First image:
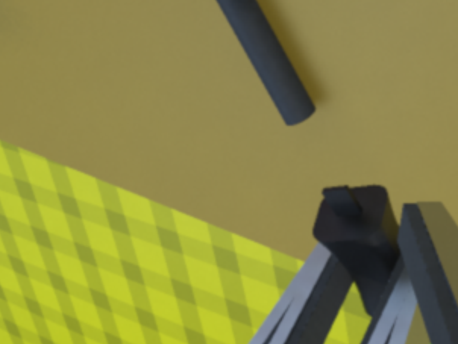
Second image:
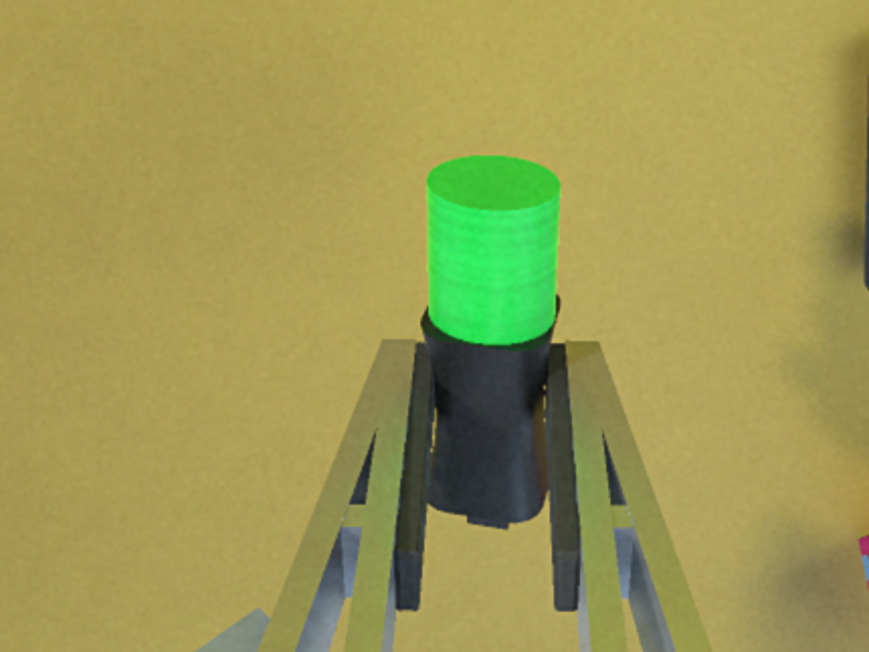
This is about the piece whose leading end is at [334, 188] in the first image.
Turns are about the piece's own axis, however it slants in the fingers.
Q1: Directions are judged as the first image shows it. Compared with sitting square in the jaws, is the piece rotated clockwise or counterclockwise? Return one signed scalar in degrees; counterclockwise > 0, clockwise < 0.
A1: 13.0

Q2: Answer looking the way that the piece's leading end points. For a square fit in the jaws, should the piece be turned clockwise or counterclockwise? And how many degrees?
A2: 13.0° counterclockwise

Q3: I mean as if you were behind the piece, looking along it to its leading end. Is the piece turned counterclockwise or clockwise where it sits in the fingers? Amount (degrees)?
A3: 13.0° clockwise

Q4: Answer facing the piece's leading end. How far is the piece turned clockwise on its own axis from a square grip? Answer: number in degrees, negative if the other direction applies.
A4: -13.0
